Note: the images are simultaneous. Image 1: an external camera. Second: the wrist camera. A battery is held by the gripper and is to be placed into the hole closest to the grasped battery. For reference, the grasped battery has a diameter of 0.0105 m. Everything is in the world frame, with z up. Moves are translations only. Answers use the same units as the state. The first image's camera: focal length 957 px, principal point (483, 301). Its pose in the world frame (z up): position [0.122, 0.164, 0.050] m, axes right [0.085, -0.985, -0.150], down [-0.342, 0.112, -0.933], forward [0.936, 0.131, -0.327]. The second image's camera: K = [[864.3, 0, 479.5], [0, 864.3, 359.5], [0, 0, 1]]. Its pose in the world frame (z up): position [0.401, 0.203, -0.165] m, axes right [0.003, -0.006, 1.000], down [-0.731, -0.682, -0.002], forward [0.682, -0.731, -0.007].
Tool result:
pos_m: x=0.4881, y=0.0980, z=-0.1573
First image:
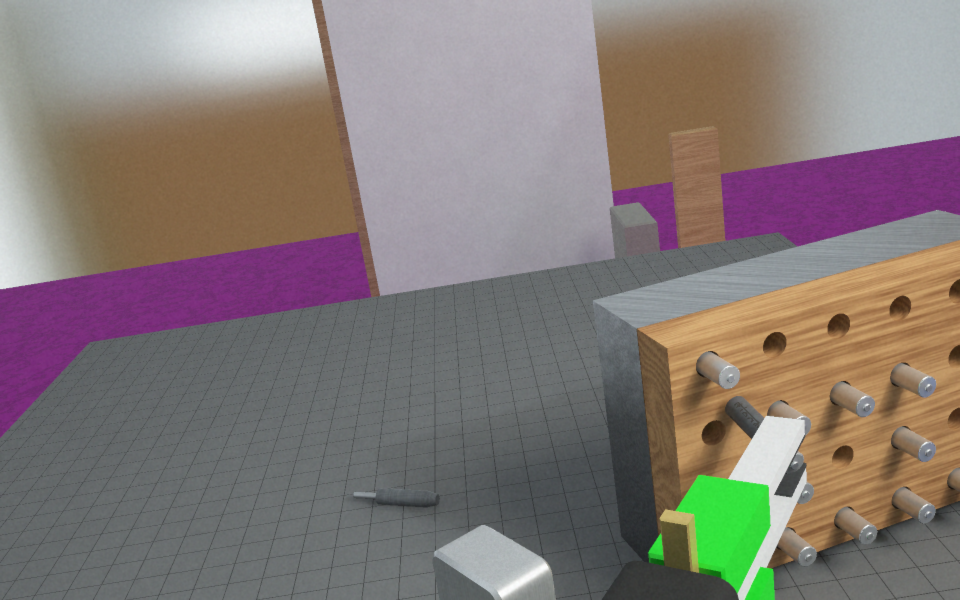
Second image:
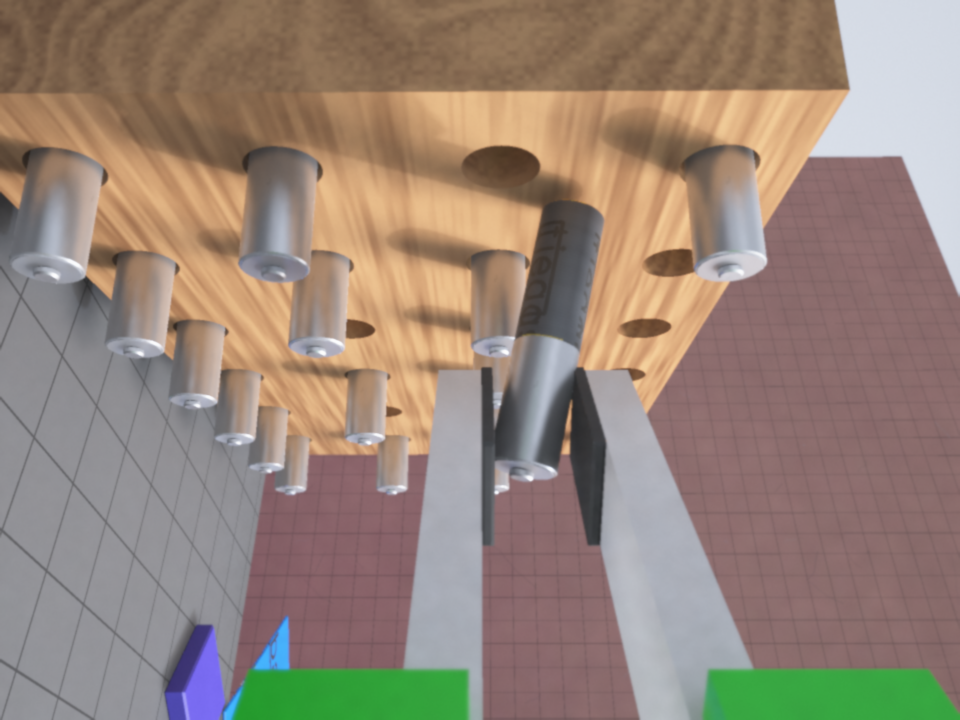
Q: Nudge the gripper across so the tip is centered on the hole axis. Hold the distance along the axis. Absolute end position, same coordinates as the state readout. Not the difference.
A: x=0.4841, y=0.1072, z=-0.1695
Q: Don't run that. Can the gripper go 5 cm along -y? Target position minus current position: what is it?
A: x=0.0000, y=-0.0500, z=0.0000
